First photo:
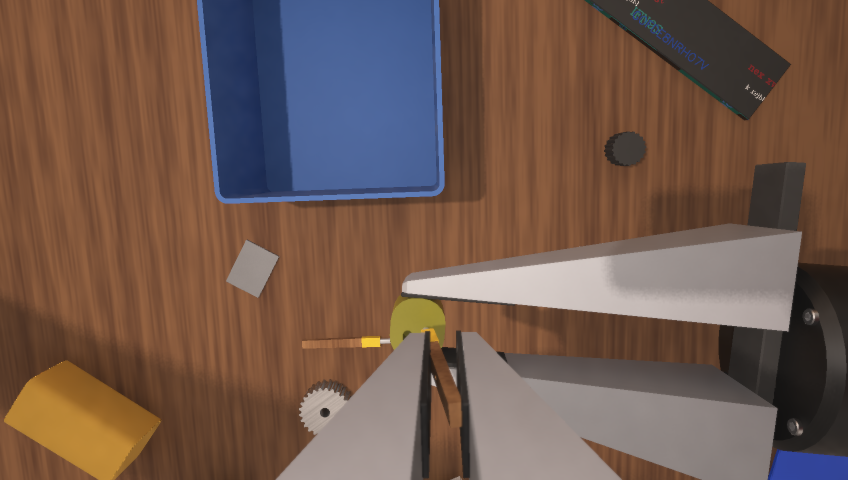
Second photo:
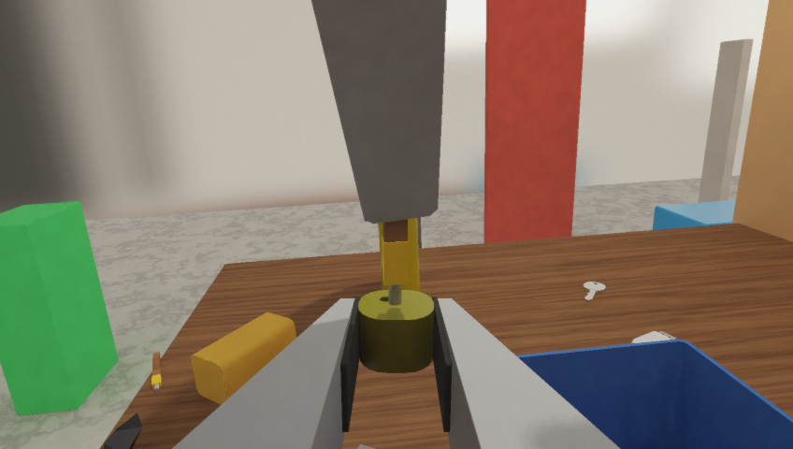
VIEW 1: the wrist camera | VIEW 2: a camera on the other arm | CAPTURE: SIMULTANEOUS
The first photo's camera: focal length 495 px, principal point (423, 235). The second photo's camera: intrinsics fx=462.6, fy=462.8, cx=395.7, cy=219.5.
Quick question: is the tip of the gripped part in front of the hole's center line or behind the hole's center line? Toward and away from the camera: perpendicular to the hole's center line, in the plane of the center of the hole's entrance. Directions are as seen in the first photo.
in front
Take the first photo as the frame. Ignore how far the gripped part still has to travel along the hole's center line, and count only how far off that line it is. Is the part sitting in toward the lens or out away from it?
in
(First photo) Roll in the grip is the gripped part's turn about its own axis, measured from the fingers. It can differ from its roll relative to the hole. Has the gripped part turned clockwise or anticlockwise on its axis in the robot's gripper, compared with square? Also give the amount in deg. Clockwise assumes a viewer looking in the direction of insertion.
anticlockwise, 4 degrees
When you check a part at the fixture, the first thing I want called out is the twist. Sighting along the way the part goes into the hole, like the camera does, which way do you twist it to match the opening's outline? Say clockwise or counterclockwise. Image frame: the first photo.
clockwise
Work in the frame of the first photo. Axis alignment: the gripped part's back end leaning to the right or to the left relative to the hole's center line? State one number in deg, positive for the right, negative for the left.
6
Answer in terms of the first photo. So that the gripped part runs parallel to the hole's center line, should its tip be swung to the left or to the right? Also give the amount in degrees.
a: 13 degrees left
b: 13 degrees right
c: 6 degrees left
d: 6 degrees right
d
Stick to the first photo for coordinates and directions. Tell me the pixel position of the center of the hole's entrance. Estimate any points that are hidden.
(407, 336)
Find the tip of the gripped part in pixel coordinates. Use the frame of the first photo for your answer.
(425, 332)
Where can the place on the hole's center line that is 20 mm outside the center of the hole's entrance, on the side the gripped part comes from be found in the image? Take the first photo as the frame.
(405, 356)
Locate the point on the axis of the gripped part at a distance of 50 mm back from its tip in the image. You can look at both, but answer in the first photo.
(449, 395)
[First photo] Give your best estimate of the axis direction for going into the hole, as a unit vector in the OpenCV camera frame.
[0.00, -0.09, 1.00]
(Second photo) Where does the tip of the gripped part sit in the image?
(395, 302)
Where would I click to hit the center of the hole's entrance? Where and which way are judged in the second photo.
(386, 298)
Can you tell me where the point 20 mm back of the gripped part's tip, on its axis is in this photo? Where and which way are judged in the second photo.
(395, 236)
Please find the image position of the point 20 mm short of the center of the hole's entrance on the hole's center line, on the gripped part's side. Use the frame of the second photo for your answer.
(386, 232)
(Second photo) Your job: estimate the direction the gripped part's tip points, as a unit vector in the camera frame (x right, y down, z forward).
[0.00, 0.92, 0.38]
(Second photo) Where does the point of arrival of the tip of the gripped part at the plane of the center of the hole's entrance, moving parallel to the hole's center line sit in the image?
(395, 308)
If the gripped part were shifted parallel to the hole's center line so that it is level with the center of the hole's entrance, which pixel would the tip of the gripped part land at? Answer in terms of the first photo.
(425, 330)
